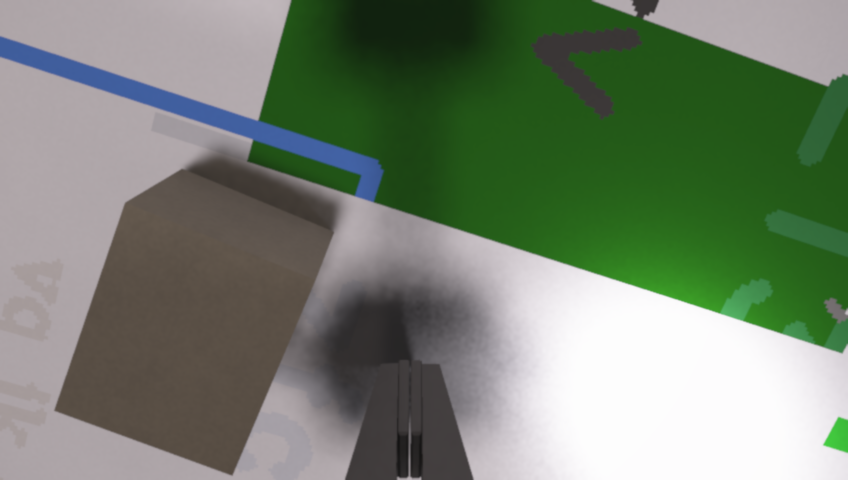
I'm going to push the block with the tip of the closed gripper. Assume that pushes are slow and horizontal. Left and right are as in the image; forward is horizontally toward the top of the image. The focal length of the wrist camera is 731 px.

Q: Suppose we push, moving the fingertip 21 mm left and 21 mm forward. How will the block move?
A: It slides, and turns counterclockwise by about 15° (seen from above).

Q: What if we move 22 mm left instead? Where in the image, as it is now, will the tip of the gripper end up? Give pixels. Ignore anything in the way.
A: [284, 384]
